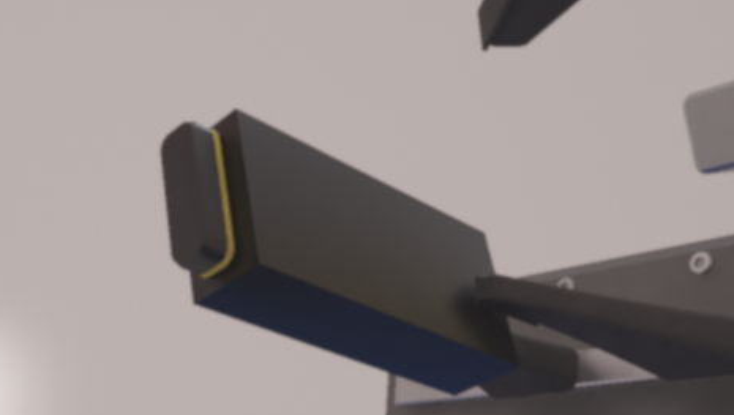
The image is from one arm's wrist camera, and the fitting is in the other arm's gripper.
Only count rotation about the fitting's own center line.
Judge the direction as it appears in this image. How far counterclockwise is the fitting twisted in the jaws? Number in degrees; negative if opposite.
18
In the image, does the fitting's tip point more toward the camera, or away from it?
toward
